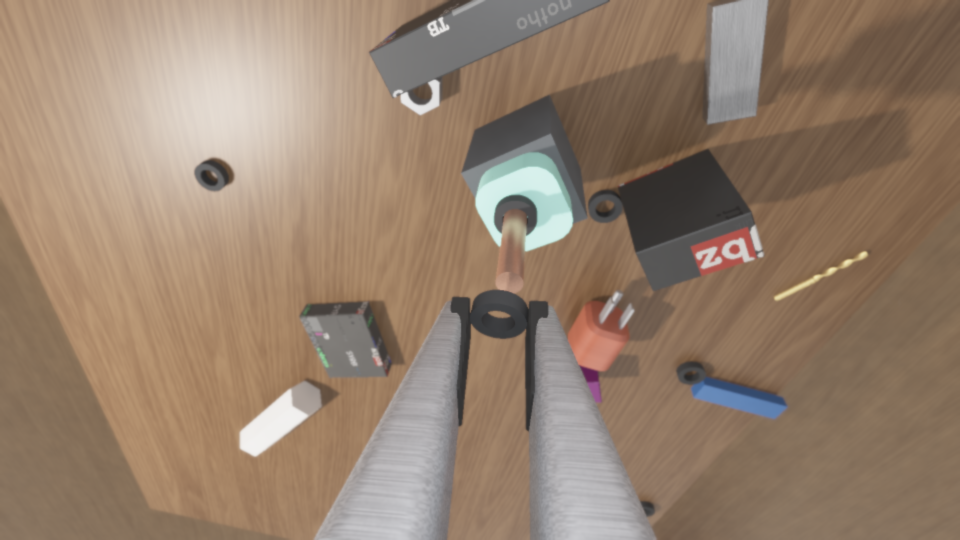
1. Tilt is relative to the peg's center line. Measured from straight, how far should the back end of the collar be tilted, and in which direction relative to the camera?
10°, toward the camera

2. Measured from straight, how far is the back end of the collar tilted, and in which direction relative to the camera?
10°, away from the camera

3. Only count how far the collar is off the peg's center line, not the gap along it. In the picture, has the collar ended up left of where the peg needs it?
Yes

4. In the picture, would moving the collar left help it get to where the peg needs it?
No

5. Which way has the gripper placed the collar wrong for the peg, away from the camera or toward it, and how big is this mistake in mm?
Away from the camera, 0.8 mm.

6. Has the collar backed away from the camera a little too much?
Yes

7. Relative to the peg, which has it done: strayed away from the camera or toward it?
away
